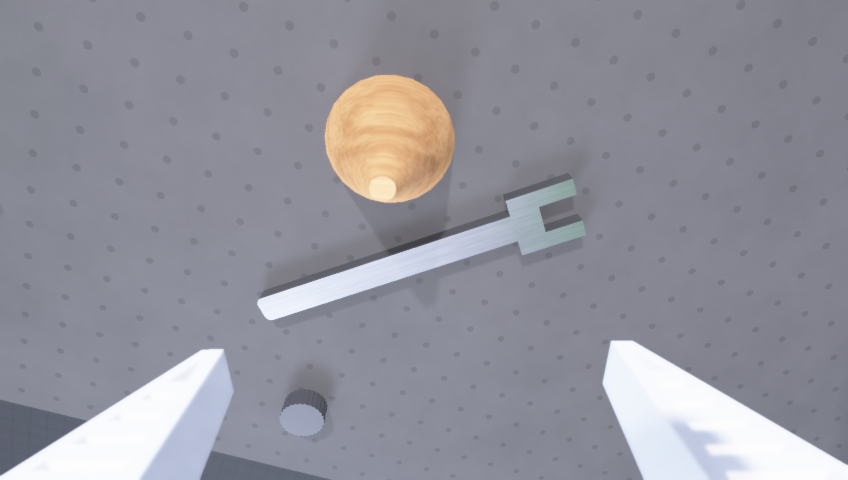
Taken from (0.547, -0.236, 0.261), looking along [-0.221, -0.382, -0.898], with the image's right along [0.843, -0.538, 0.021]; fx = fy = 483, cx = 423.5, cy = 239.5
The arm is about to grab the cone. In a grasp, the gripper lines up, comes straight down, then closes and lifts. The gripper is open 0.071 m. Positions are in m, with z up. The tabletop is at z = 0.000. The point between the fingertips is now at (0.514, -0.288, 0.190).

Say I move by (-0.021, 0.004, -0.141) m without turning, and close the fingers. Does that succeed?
Yes.

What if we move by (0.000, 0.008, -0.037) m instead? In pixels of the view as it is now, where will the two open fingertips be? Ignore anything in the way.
(255, 248) and (540, 243)
